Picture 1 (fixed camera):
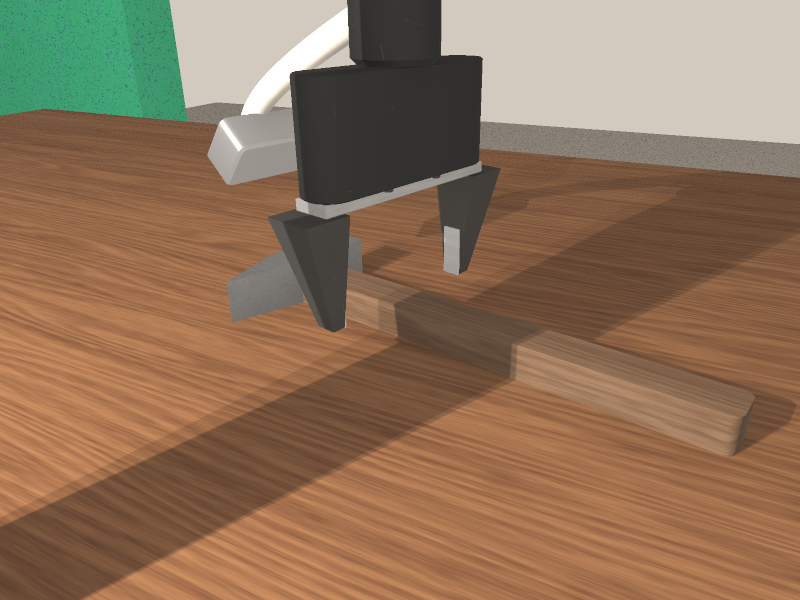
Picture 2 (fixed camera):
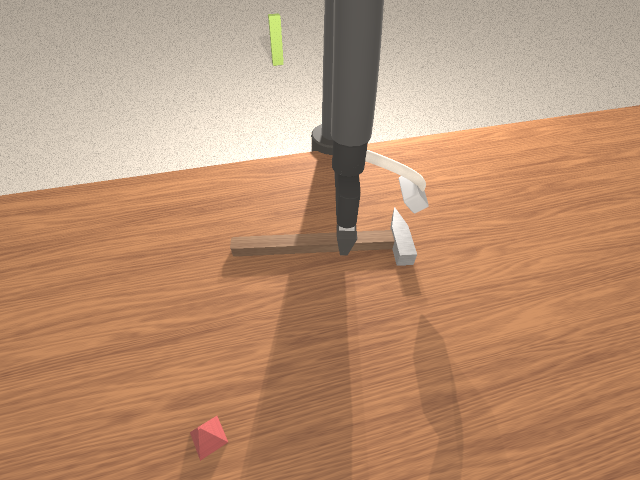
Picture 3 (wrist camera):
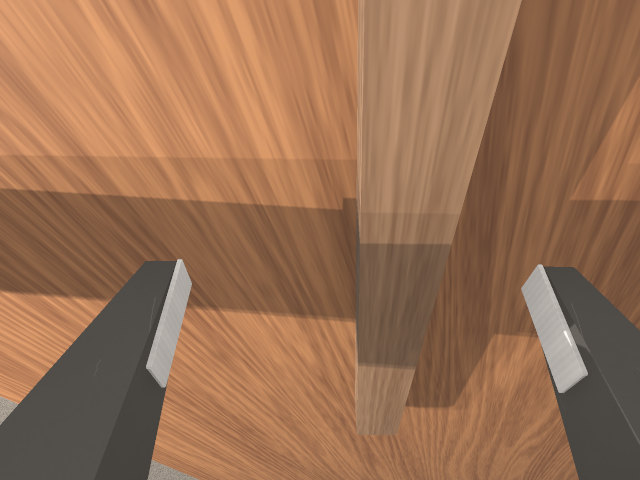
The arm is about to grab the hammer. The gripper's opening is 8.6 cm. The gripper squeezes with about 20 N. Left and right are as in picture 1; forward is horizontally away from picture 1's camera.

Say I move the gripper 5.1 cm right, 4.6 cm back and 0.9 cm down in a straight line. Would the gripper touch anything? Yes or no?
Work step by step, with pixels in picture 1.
Path of the gripper's tip: (399, 296) to (506, 352)
Height above the table: 2.5 cm to 1.6 cm
Nothing is in the way.
Answer: No
